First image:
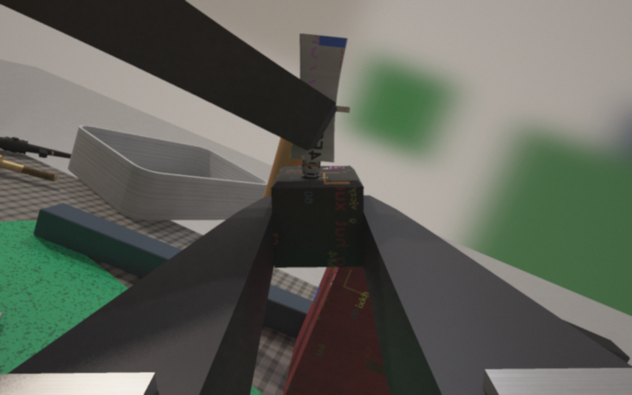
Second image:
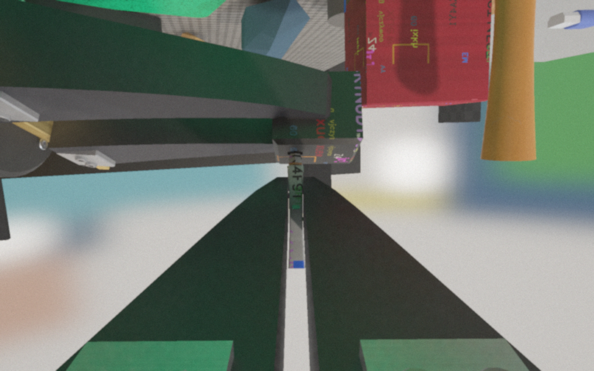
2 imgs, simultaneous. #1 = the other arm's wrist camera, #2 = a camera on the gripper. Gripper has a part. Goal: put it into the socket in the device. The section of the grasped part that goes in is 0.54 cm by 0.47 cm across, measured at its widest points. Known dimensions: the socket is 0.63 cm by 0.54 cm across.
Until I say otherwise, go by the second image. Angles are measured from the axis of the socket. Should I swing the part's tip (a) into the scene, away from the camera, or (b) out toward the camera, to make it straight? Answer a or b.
a
